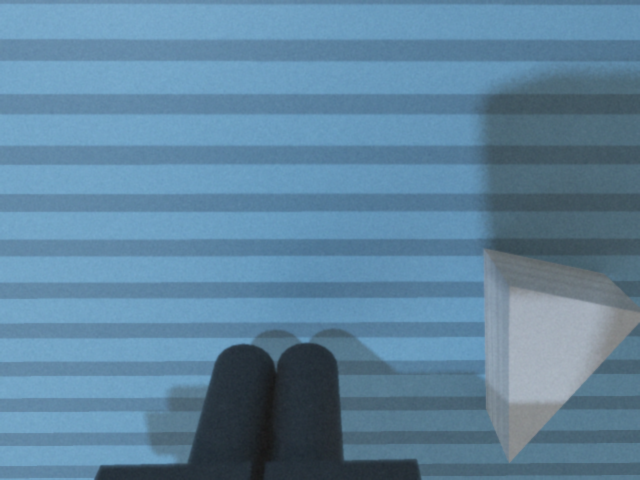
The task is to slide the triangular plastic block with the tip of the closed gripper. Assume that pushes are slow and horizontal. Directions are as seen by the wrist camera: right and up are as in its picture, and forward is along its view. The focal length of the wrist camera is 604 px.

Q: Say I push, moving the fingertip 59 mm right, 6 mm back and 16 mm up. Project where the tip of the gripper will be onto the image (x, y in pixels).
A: (549, 304)

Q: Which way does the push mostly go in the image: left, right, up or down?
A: right

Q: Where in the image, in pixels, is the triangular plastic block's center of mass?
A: (537, 334)

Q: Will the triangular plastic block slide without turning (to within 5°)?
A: No

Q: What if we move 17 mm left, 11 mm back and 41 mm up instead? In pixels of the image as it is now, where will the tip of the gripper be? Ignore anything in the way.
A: (192, 186)

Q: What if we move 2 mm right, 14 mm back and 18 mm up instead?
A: (281, 301)
